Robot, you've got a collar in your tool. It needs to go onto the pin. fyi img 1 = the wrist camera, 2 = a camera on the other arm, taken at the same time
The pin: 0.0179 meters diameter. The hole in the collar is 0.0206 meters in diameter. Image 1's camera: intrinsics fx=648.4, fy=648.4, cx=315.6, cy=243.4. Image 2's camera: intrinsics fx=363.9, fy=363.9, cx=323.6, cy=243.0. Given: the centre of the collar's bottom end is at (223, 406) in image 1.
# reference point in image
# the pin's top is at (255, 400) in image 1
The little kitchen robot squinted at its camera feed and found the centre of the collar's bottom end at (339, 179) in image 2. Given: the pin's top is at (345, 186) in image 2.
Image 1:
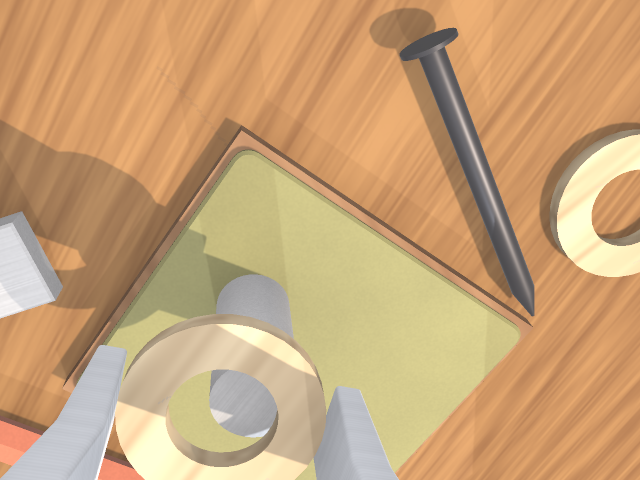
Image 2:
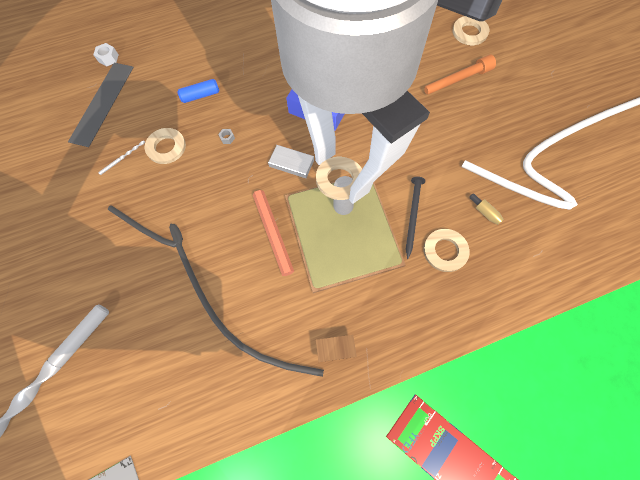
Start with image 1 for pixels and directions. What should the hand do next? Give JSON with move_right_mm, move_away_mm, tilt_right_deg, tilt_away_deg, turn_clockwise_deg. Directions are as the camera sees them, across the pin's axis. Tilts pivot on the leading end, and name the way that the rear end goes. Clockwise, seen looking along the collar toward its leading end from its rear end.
{"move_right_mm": 6.1, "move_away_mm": 0.7, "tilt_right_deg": 1, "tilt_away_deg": 6, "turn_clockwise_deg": 0}

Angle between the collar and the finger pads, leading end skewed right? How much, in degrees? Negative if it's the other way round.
2
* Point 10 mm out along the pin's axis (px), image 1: (256, 435)
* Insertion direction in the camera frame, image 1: [-0.10, -0.40, 0.91]
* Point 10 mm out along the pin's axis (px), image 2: (345, 179)
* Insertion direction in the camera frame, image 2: [0.02, 0.33, 0.94]
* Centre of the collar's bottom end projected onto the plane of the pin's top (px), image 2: (339, 181)
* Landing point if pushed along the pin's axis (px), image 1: (223, 398)
